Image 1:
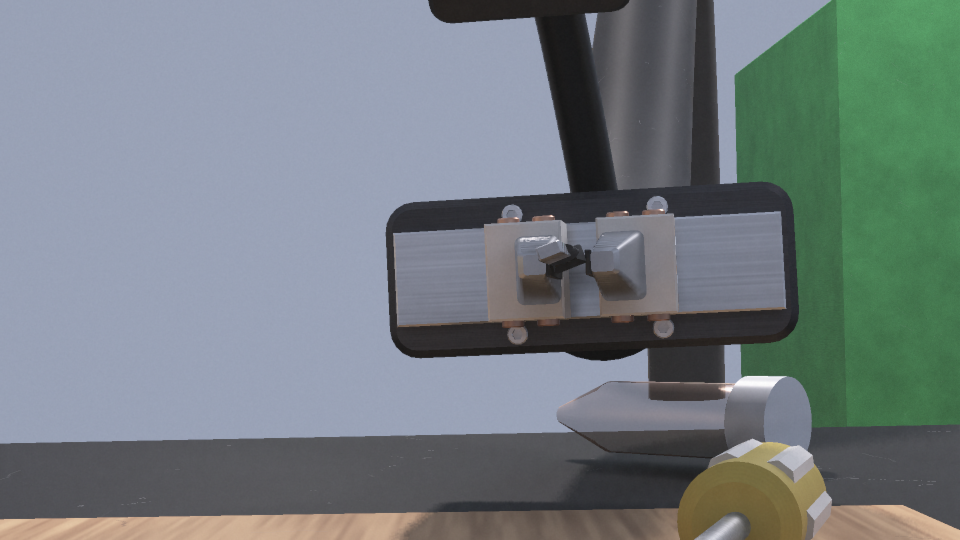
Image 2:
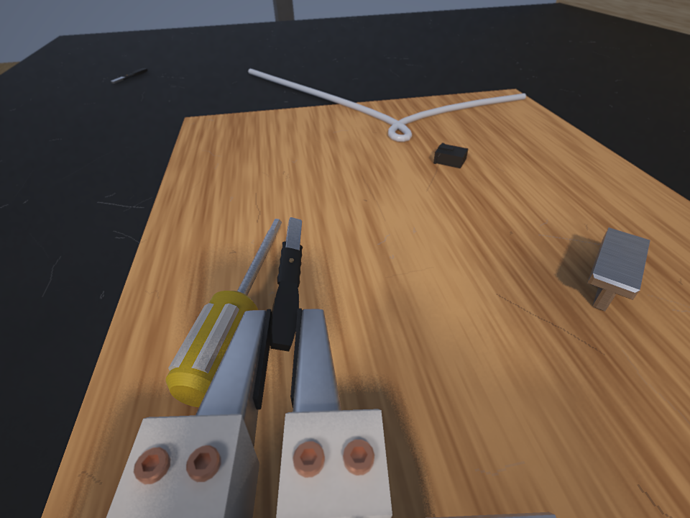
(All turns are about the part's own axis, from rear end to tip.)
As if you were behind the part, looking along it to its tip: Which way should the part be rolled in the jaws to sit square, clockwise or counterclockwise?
counterclockwise

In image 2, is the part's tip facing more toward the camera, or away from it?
away
